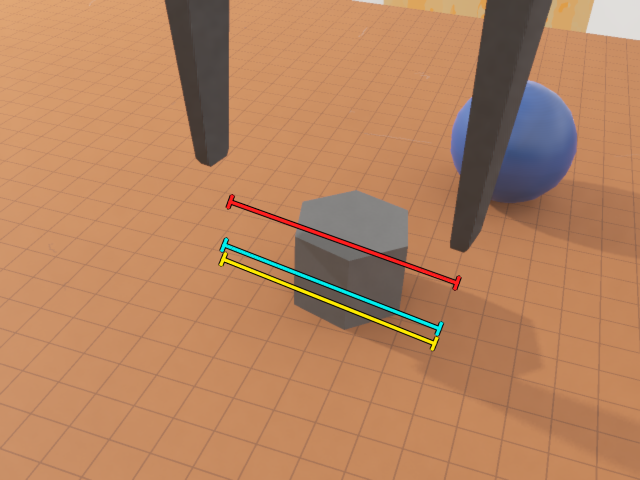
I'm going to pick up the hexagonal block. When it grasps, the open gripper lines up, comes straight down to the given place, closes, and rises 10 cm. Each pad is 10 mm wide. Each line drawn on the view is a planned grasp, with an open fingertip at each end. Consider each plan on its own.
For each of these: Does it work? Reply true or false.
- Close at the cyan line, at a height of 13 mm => false
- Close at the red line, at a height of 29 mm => false
